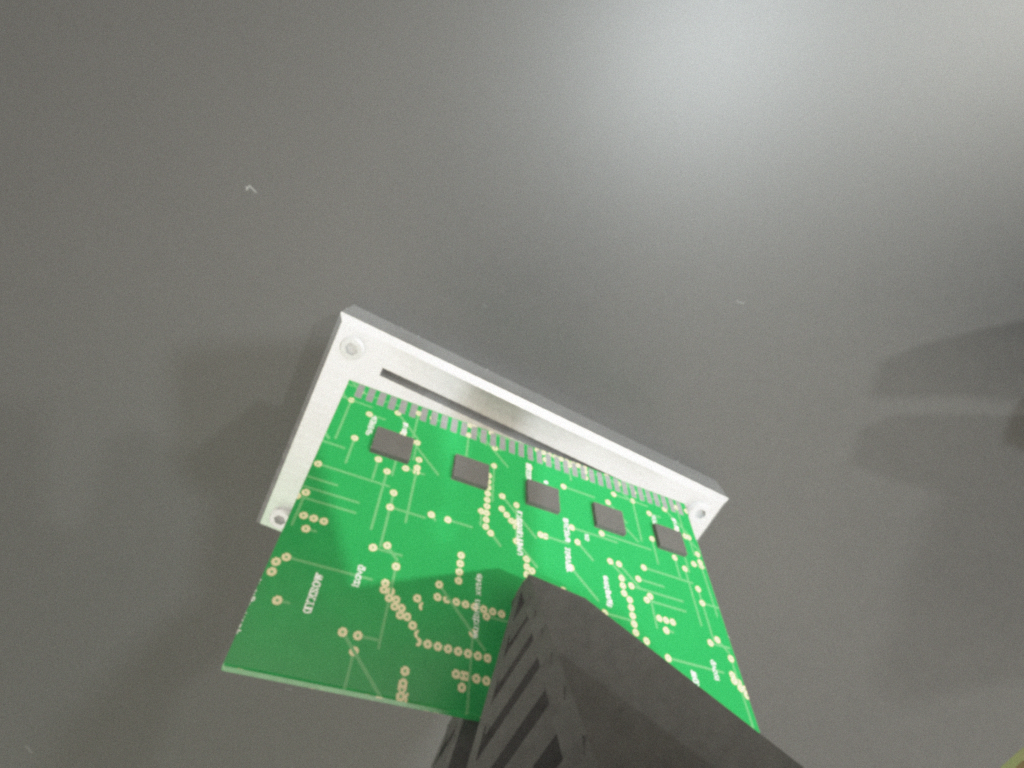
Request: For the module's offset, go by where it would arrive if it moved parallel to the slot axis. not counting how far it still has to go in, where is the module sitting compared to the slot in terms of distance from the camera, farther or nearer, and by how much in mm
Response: nearer, 5 mm

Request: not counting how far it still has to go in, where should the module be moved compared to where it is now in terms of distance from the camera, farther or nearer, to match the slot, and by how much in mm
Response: farther, 5 mm

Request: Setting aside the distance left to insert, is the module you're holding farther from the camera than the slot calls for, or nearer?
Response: Nearer

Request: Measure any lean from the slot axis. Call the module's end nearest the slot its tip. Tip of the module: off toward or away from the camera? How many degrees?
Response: Toward, 18°

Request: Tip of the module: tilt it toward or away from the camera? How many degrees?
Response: Away, 18°

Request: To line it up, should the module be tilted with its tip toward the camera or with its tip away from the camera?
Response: Tilt it 18° with its tip away from the camera.
